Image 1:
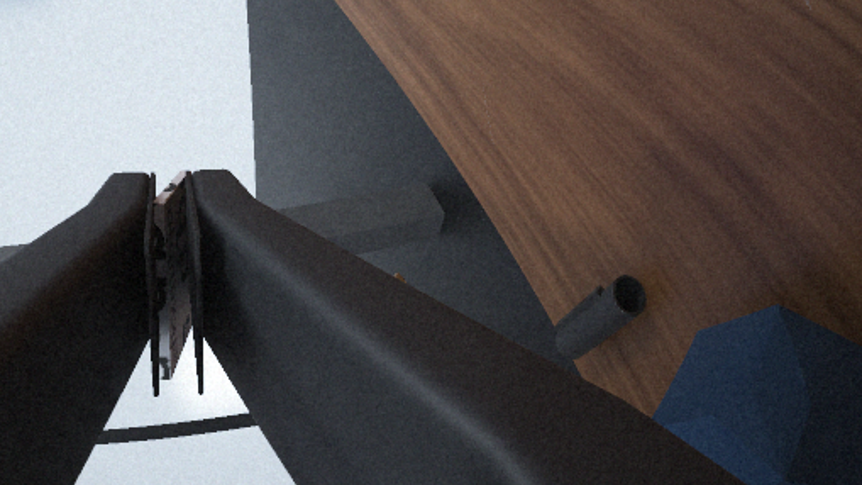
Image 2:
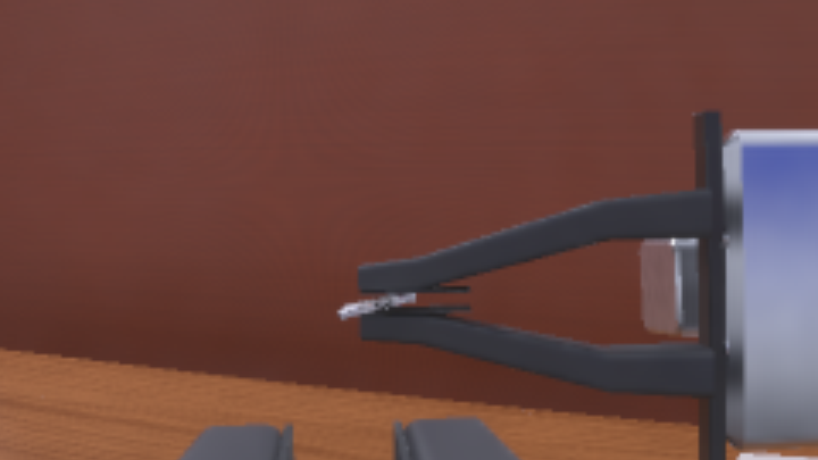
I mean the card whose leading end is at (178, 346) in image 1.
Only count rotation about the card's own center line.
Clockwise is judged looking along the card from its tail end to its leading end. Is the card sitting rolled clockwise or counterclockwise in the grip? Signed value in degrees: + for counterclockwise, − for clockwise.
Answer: -12.6
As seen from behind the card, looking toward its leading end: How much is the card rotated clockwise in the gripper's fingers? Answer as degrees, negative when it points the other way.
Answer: 12.6
